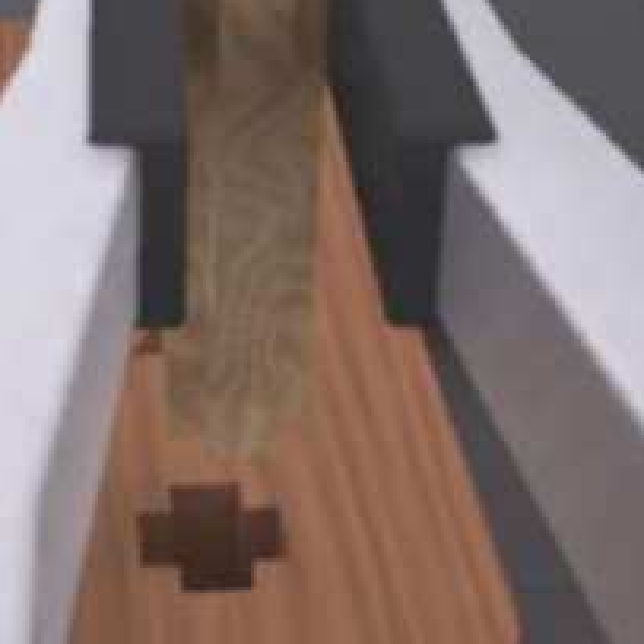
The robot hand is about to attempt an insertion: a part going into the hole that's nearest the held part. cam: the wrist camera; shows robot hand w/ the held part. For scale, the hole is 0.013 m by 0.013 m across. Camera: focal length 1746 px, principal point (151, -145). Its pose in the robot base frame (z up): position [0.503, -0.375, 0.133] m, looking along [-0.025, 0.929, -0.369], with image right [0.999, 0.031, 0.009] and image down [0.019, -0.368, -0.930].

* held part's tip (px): (233, 413)
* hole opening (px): (211, 535)
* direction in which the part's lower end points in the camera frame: [-0.01, 0.93, 0.37]
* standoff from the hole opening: 13.3 mm
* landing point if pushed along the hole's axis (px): (229, 536)
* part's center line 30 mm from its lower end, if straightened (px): (242, 105)

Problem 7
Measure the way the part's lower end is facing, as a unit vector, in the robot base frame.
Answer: [0.00, 0.00, -1.00]

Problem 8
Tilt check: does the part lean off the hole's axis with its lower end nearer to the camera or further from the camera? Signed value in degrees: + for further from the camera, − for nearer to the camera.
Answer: 0

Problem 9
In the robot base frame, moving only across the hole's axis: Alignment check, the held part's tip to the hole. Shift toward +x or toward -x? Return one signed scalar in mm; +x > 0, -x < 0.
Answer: -1.5

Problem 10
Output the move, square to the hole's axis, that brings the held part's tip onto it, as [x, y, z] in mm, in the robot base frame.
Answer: [-1.5, 0.0, 0.0]

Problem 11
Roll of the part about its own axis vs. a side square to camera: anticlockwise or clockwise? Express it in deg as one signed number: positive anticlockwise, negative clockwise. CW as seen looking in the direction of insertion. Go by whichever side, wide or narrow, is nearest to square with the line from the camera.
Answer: 8
